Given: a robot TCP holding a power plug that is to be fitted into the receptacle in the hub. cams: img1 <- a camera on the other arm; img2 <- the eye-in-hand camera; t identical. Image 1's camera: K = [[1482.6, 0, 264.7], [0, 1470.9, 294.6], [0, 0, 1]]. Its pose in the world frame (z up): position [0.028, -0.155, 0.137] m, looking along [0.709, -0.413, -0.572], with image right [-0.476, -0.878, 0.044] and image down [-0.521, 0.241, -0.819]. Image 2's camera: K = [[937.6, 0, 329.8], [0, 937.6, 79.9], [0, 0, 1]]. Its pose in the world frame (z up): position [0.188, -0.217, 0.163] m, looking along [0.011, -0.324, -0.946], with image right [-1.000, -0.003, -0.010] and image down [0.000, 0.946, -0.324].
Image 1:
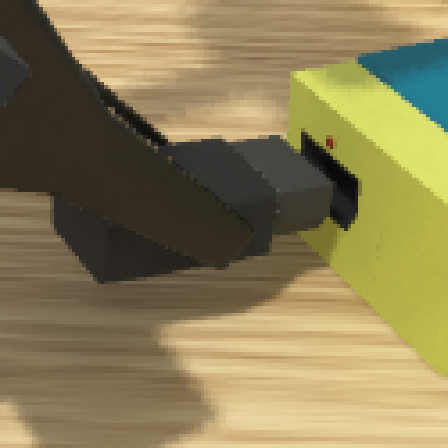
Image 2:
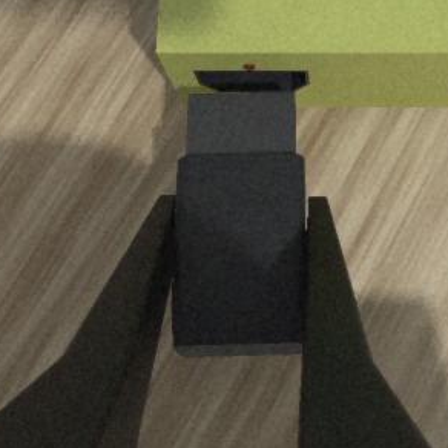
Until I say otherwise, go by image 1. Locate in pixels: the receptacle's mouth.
[328, 184]
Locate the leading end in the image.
[302, 184]
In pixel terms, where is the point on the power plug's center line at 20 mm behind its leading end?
[193, 203]
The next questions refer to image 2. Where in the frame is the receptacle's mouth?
[253, 81]
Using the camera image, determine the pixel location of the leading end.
[243, 103]
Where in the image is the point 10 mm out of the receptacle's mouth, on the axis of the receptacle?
[251, 139]
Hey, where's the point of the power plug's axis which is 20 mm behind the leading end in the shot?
[242, 221]
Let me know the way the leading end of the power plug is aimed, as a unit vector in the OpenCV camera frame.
[-0.03, -0.91, 0.41]
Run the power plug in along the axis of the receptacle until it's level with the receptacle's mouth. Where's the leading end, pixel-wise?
[244, 81]
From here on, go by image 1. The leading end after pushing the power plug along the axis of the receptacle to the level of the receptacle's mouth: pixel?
[323, 179]
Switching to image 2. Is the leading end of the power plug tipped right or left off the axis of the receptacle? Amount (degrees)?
1° left
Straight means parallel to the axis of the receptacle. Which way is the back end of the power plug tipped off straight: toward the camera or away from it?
The back end is tipped toward the camera.
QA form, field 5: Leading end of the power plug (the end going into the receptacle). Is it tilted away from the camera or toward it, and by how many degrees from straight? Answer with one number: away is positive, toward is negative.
5°
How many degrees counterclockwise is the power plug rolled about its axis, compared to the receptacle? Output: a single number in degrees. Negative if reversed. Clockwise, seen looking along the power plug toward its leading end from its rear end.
-1
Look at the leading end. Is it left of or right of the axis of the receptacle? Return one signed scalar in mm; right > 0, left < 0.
-2
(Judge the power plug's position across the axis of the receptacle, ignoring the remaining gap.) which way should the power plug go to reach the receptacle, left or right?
right
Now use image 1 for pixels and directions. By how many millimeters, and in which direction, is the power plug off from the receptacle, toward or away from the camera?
1 mm away from the camera
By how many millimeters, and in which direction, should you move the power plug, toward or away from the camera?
1 mm toward the camera
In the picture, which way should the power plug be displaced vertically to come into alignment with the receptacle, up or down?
Down
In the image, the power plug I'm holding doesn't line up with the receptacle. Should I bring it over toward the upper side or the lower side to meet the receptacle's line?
lower
